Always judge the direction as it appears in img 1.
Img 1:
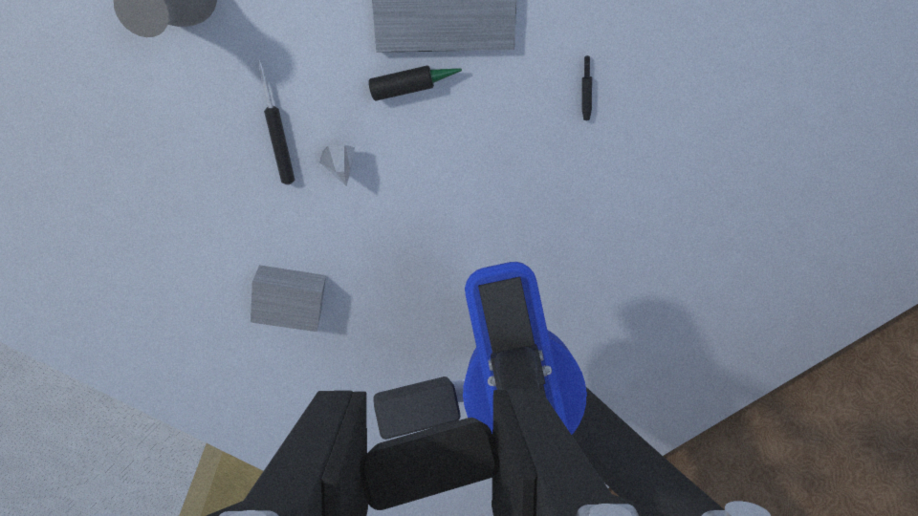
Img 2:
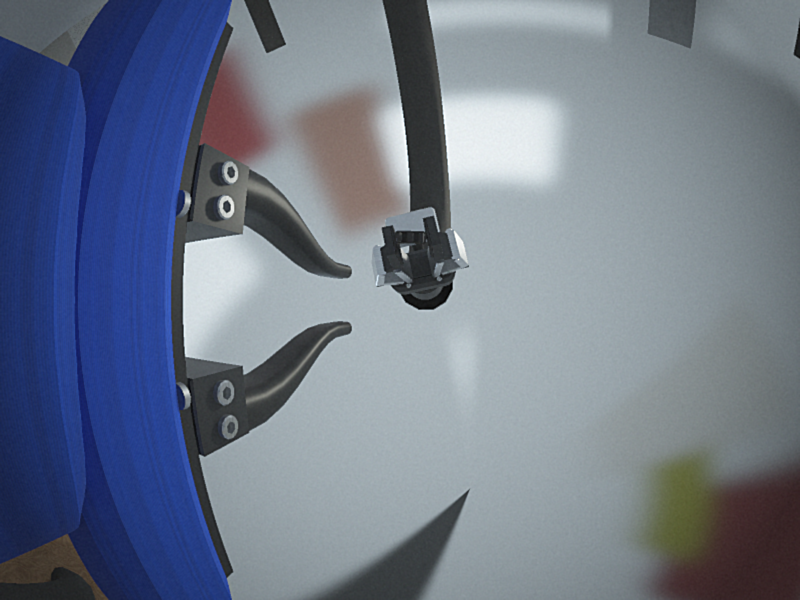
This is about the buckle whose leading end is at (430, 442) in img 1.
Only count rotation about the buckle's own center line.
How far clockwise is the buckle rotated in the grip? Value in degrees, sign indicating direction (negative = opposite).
-15
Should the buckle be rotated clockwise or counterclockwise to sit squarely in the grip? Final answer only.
Clockwise
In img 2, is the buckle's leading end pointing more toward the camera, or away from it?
Toward
